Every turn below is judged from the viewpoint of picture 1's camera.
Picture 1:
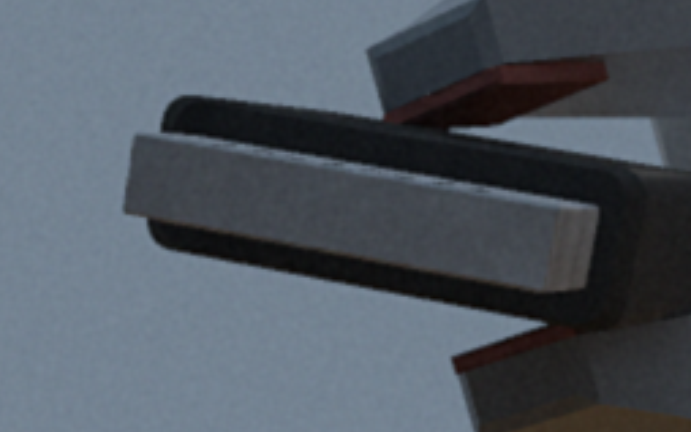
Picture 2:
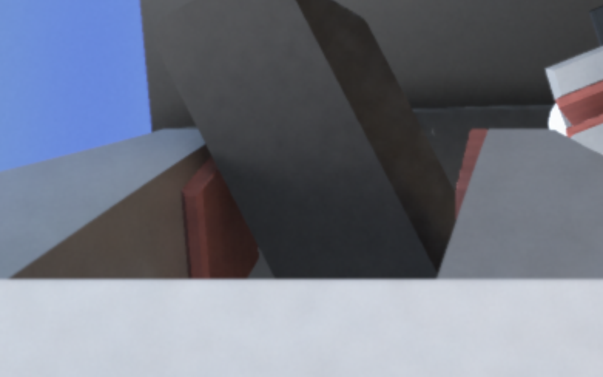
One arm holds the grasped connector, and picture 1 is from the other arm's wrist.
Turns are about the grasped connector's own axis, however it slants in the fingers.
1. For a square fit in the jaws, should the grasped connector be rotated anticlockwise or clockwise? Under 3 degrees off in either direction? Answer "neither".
anticlockwise
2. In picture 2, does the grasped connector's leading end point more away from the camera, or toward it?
away
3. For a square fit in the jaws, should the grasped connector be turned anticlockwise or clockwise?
anticlockwise
